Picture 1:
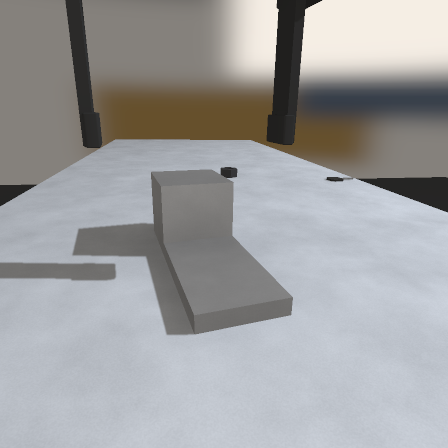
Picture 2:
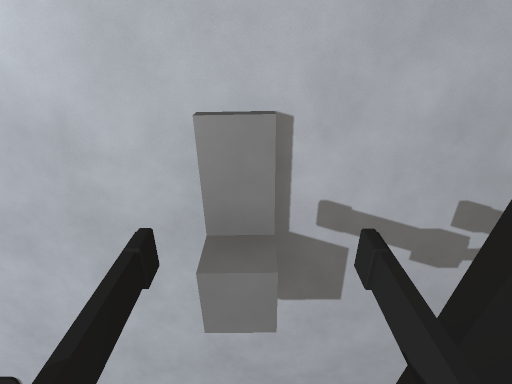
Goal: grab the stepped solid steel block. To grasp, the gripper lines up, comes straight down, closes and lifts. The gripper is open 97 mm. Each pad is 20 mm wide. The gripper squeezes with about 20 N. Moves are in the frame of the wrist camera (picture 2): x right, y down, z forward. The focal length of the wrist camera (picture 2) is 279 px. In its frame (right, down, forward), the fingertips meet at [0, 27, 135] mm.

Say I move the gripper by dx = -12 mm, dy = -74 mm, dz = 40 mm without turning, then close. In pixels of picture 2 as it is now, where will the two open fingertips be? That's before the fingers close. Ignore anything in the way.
[161, 116] and [315, 116]

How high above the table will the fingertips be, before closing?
19 mm

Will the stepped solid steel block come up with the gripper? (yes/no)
no
